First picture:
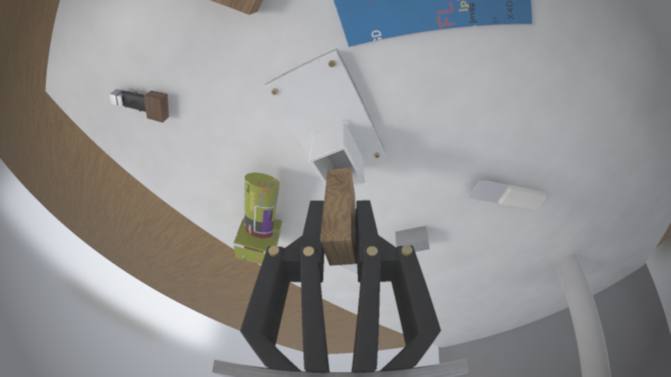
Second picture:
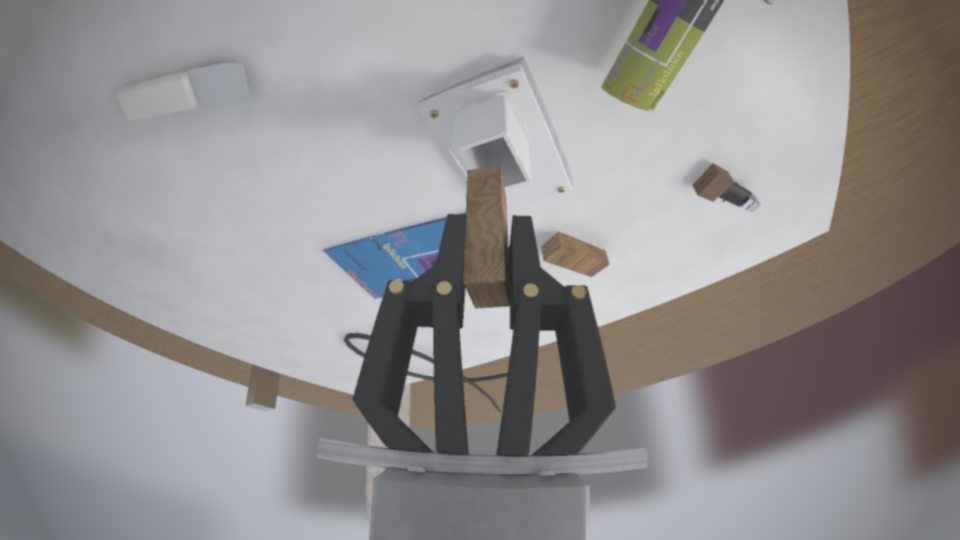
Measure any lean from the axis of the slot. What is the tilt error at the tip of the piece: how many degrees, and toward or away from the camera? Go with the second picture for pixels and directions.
2° toward the camera

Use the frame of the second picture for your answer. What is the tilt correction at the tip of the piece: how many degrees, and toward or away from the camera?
2° away from the camera

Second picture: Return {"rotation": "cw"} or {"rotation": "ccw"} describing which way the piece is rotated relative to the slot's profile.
{"rotation": "cw"}

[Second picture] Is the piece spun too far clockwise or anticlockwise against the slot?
clockwise

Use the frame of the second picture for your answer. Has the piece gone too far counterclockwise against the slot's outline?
No

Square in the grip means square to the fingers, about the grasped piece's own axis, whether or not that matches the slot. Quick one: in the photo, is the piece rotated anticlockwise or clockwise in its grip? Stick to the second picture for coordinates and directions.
It's rotated anticlockwise in its grip.

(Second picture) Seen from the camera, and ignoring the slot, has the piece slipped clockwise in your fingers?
No

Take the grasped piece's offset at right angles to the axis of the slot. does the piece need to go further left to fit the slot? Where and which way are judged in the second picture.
no

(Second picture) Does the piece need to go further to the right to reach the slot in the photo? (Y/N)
Y
